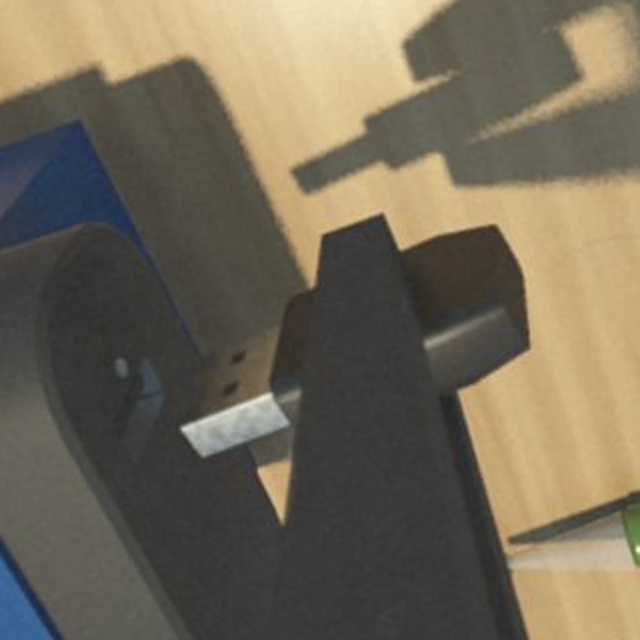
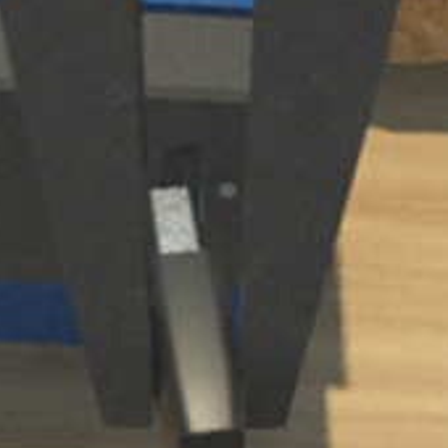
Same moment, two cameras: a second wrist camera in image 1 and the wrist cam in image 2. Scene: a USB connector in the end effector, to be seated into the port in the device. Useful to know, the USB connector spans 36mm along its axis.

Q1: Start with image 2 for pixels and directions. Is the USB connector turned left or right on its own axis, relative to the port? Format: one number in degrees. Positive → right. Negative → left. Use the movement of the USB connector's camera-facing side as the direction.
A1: -3
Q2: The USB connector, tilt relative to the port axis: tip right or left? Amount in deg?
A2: 7 degrees left
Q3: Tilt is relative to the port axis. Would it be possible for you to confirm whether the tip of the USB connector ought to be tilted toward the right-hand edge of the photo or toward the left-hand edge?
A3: It ought to be tilted toward the right-hand edge.
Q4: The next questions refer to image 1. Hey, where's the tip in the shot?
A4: [201, 406]
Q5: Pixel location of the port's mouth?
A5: [141, 408]
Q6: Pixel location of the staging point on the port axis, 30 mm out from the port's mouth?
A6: [401, 340]
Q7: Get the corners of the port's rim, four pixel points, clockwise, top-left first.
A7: [146, 355], [165, 392], [136, 465], [114, 425]
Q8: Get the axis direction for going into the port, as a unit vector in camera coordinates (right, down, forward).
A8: [-0.90, 0.29, 0.33]
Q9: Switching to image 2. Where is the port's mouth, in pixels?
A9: [182, 186]
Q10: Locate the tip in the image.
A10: [169, 225]
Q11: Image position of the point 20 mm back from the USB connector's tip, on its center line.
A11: [191, 355]
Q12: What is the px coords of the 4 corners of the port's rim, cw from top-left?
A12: [163, 144], [208, 146], [201, 225], [158, 223]
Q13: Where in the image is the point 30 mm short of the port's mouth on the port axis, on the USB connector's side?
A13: [181, 380]
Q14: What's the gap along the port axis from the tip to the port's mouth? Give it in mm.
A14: 6.6 mm
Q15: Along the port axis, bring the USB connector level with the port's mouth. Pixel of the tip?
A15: [169, 185]
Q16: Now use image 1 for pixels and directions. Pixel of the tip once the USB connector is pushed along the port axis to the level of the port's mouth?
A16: [147, 420]
